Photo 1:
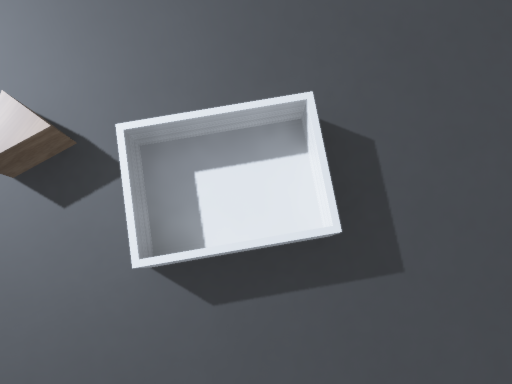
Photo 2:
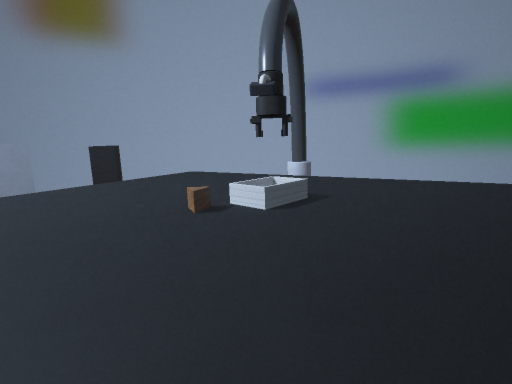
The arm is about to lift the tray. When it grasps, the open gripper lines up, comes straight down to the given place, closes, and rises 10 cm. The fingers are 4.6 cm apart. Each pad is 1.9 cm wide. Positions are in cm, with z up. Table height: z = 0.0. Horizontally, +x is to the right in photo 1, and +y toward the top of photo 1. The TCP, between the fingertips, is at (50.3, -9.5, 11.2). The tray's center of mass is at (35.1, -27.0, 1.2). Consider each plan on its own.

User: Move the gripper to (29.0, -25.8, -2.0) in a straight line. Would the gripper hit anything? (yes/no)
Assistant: yes

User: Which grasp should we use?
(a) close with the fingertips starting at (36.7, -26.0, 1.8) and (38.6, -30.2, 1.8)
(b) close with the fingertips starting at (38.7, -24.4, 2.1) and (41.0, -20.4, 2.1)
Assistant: (b)

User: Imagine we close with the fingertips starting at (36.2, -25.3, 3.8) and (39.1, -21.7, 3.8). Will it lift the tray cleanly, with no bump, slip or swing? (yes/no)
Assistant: no

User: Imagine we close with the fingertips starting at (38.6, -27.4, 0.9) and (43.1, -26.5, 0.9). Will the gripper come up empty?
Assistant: No.

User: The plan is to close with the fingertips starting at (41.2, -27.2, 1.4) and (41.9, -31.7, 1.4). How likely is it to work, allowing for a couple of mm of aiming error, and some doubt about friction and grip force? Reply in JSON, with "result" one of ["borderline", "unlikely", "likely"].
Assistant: {"result": "unlikely"}

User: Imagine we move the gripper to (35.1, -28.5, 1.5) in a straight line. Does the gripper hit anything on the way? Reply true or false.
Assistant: true

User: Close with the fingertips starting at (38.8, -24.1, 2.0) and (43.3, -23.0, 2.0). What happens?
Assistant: It's held firmly, and lifts cleanly.

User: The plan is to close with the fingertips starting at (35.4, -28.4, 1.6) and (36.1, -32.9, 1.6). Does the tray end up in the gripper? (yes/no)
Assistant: yes

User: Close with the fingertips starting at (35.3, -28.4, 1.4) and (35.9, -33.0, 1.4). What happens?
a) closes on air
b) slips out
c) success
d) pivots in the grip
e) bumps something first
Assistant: c

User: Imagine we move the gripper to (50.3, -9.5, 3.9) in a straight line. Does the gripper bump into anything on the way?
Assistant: No.

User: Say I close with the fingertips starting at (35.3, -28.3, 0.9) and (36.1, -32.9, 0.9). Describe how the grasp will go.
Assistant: It's held firmly, and lifts cleanly.

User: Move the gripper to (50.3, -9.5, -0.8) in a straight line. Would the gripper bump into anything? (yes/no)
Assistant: yes
